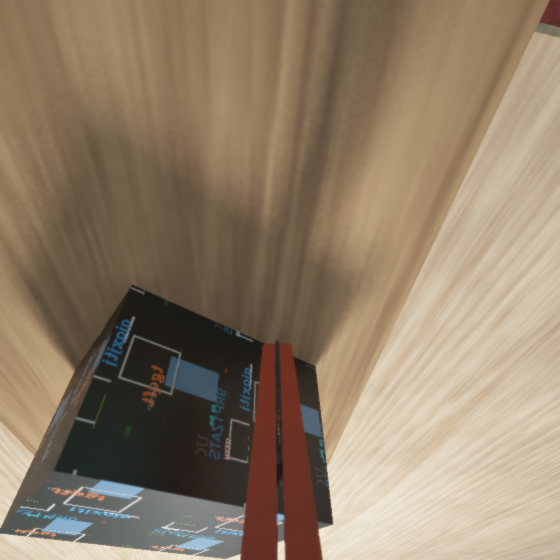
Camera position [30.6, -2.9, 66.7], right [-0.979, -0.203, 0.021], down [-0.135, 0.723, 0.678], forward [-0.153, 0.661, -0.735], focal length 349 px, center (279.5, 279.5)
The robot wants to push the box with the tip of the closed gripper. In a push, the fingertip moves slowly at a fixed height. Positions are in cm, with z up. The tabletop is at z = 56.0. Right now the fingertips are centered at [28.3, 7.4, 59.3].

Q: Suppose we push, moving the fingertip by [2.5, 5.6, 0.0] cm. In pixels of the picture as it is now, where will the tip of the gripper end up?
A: [198, 420]

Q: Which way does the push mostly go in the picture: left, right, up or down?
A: left

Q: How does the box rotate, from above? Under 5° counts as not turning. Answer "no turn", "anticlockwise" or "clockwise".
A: no turn

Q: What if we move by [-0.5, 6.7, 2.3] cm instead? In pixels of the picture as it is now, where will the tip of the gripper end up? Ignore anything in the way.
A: [259, 488]

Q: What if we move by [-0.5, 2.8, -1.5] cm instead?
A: [276, 365]

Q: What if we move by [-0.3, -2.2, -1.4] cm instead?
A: [297, 286]

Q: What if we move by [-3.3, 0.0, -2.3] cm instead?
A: [352, 318]

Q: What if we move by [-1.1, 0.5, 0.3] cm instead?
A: [303, 372]

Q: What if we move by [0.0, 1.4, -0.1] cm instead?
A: [270, 374]

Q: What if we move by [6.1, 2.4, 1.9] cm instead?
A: [87, 424]
